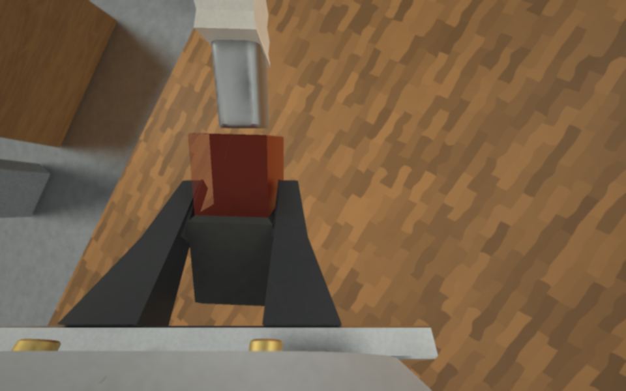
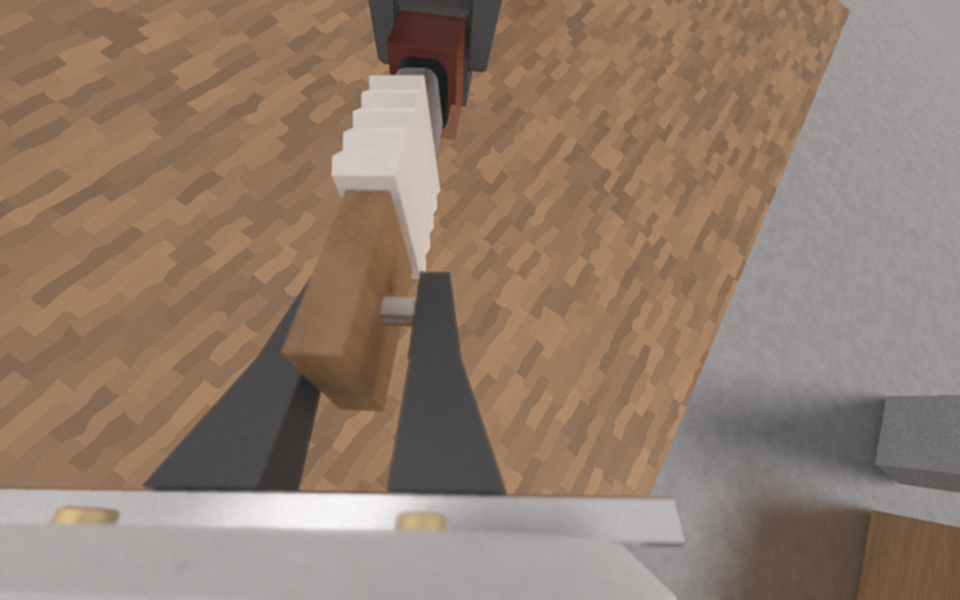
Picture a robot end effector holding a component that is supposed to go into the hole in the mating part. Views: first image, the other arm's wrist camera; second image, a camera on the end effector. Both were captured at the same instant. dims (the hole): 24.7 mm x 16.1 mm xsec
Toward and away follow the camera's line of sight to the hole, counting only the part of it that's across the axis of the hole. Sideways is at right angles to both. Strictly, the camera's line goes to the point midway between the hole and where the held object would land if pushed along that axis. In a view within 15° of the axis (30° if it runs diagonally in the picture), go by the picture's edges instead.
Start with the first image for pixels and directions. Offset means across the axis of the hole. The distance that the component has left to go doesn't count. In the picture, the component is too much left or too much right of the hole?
Too much right

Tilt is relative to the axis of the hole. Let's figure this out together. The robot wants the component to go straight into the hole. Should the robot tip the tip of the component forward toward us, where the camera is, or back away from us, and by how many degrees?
Forward toward us, 2 degrees.

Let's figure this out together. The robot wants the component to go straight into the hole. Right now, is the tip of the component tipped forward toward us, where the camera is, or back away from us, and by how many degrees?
Back away from us, 2 degrees.

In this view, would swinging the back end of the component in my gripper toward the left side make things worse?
Yes

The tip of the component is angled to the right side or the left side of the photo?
It is angled to the right side.
